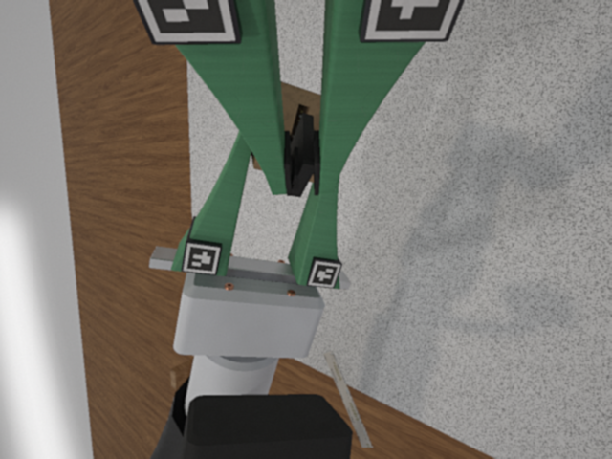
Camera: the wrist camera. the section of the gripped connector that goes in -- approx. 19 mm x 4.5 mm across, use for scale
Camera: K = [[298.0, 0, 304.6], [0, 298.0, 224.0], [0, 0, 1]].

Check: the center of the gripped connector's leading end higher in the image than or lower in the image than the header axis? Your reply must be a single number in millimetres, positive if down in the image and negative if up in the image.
0.1
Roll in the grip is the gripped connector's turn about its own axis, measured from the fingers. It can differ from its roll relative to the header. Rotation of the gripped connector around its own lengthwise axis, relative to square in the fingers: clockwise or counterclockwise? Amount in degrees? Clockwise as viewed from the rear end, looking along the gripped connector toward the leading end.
18° clockwise
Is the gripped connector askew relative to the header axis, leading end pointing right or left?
Right
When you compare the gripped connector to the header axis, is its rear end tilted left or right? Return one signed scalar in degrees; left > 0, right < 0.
9
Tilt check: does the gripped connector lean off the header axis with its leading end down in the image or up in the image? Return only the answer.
Up
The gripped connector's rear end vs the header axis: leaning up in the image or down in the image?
Down
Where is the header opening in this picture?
[298, 127]
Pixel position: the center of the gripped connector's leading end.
[301, 130]
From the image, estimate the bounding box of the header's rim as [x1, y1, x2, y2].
[286, 103, 309, 150]
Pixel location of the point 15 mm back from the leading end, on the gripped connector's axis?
[301, 157]
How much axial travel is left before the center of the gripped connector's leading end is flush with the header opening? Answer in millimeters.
Can't tell exactly from nearly end-on: about 0 to 15 mm. A look from the side would settle it.
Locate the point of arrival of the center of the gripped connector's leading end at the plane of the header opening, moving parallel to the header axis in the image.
[298, 128]
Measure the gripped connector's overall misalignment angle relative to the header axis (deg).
34
